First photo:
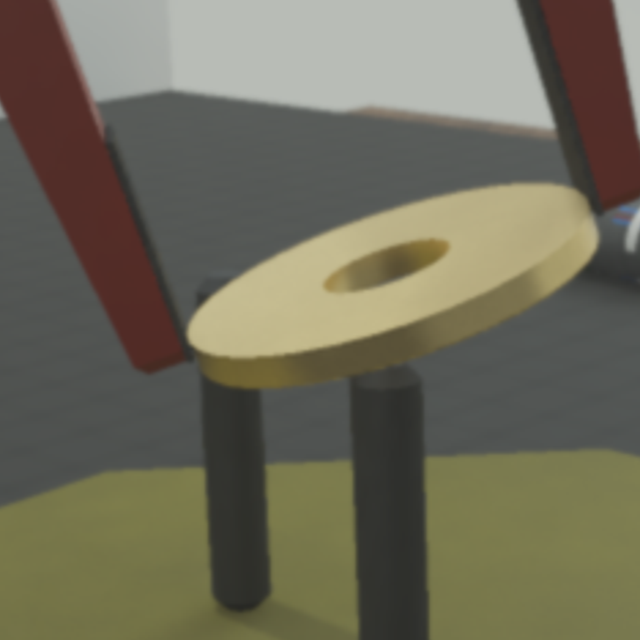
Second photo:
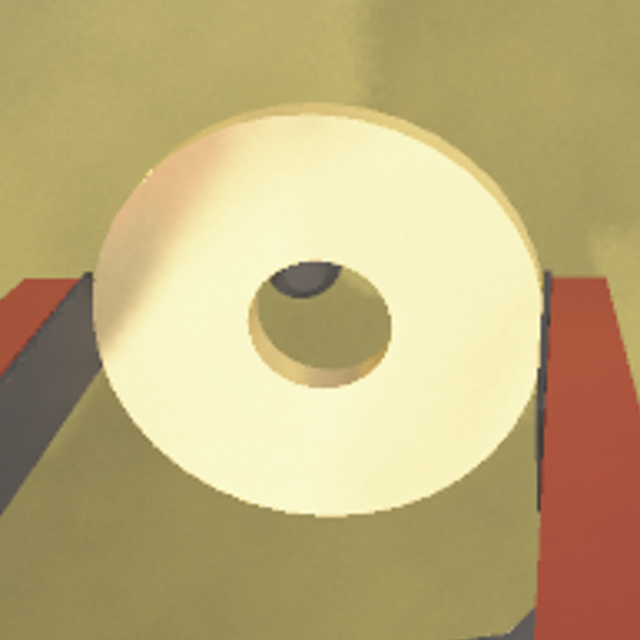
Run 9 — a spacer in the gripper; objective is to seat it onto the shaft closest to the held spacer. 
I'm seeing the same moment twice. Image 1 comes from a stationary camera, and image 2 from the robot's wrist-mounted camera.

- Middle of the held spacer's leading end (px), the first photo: [397, 296]
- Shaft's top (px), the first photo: [385, 362]
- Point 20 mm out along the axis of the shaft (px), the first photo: [380, 201]
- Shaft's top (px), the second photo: [305, 271]
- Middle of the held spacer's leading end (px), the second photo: [327, 308]
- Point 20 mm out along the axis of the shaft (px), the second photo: [322, 352]
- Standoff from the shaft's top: 8 mm
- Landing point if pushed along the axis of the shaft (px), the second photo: [319, 276]
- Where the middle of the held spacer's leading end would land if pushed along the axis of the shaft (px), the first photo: [399, 364]

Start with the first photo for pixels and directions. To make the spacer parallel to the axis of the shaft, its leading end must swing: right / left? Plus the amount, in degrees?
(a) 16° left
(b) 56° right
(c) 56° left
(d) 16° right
a

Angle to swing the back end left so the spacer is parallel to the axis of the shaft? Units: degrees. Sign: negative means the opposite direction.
-16

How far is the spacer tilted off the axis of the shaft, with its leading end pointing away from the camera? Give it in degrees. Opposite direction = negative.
+3
